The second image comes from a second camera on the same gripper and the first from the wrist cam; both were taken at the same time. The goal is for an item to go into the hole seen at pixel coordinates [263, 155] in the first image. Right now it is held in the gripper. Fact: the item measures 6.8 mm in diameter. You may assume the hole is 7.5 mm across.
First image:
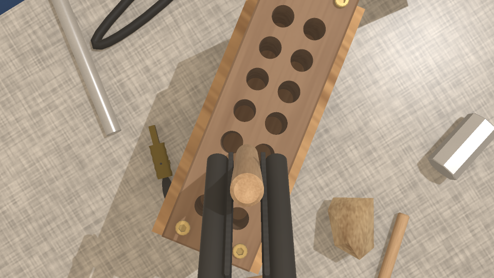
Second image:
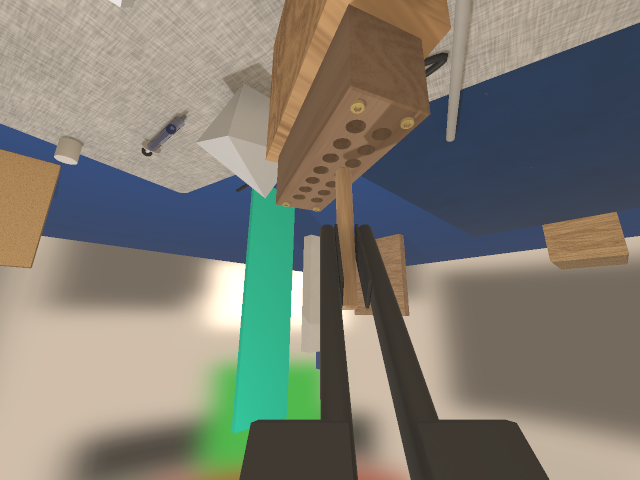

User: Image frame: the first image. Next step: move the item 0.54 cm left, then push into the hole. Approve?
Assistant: Not yet. That move goes the wrong way. Swing the item's back end 6.2° up in the image, pivoting on its tip. Move the item 0.54 cm right. Then slide it straight in.
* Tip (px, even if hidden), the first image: [246, 154]
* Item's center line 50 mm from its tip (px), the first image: [246, 182]
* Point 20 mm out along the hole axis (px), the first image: [266, 156]
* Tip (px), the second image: [343, 170]
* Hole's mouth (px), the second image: [330, 158]
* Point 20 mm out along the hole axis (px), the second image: [330, 200]
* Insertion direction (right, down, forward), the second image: [0.01, -0.96, 0.26]
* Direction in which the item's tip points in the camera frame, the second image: [0.00, -0.93, 0.36]
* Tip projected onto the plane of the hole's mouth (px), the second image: [342, 158]
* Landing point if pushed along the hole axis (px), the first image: [246, 154]
